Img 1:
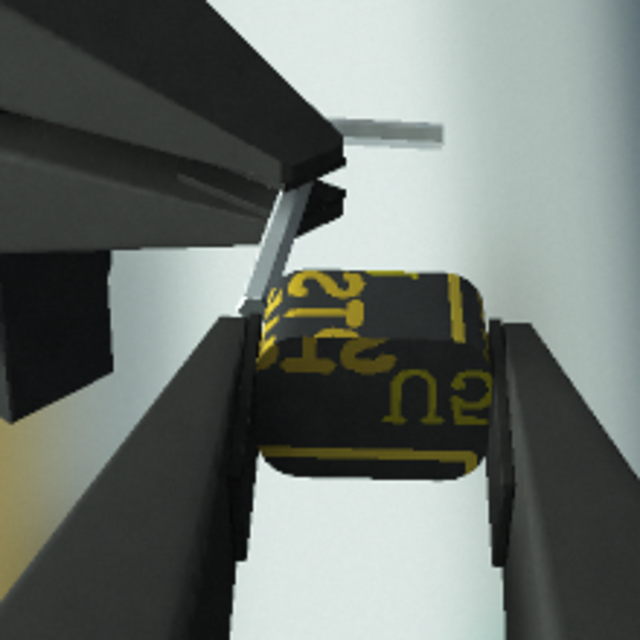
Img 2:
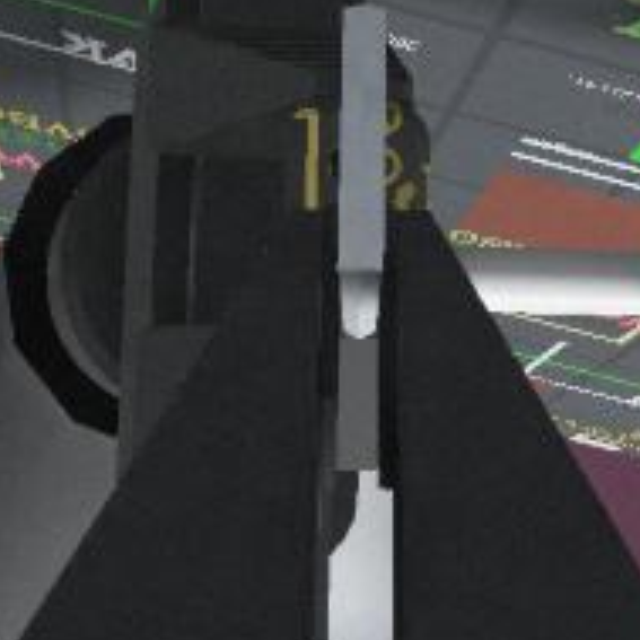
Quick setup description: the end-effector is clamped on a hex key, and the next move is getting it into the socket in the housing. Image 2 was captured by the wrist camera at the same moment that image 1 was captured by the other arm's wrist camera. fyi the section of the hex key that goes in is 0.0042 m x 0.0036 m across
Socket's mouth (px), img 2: (346, 163)
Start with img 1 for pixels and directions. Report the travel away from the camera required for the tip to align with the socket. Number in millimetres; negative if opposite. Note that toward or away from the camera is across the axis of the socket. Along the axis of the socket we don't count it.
1
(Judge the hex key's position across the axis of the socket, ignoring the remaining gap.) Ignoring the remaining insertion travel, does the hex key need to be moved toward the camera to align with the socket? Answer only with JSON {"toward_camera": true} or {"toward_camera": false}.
{"toward_camera": false}
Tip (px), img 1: (253, 310)
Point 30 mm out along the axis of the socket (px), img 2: (345, 125)
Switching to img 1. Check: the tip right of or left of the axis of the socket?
Left
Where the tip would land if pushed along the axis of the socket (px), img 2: (359, 322)
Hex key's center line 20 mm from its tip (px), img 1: (280, 234)
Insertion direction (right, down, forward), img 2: [0.00, 0.20, 0.98]
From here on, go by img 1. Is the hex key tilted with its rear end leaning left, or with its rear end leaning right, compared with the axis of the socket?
Right
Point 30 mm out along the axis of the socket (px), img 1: (409, 224)
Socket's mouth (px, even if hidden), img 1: (413, 341)
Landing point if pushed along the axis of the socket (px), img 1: (250, 323)
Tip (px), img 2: (359, 321)
